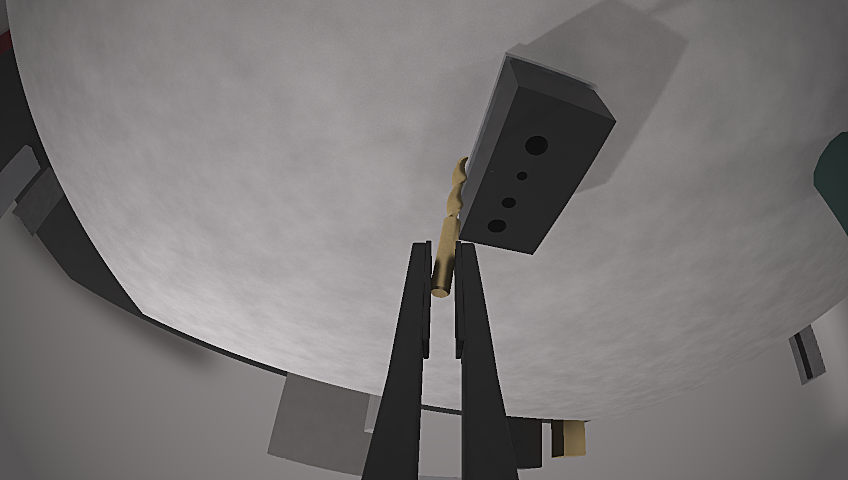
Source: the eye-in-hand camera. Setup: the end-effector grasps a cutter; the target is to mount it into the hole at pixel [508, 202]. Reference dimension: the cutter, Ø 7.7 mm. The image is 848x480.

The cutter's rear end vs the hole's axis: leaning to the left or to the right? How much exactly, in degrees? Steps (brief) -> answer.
Leading end at (462, 160)
50 mm back along its center line: (450, 231)
If it were straight, that would be at (460, 230)
The difference has a component of 9.7 px to the left
At about 2.39 px/mm, that's 9.7 / 2.39 = 4.1 mm
Its rear end leans asin(4.1 / 50) = 5° that way, so its leading end points to the right
=> 5° left
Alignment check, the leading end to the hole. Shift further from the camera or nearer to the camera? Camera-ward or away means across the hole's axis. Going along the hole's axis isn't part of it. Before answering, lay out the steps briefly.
Leading end at (462, 160), hole at (508, 202)
Gap along the axis ≈ 1.5 mm
Pushed straight in, it lands at (462, 158)
Its miss has a component of 46.0 px nearer to the camera
Scale that way ≈ 1.4 px/mm
Offset = 46.0 / 1.4 = 32.9 mm
=> further
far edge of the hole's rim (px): (508, 208)
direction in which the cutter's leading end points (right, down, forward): [0.18, -0.76, 0.63]
